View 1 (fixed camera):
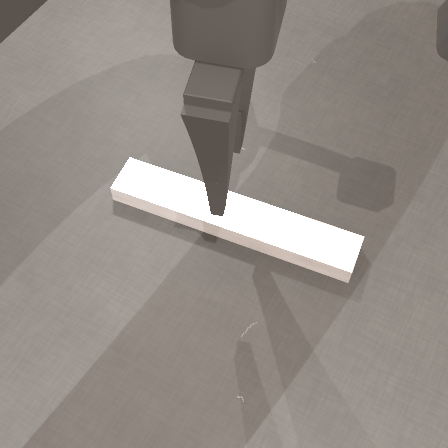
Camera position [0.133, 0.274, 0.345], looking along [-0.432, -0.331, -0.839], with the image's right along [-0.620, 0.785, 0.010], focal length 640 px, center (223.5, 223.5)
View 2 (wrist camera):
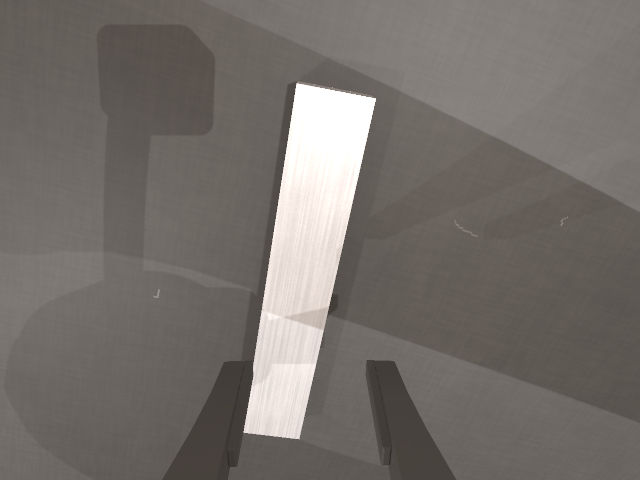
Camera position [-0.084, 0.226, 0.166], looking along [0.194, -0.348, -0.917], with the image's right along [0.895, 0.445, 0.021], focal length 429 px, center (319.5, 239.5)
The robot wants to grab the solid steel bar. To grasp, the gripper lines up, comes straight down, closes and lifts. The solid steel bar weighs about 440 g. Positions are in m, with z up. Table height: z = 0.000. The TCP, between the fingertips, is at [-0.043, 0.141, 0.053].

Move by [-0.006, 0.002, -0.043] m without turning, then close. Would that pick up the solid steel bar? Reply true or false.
true

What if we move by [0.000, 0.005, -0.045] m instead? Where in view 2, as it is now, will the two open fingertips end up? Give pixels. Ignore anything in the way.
[271, 286] and [359, 286]
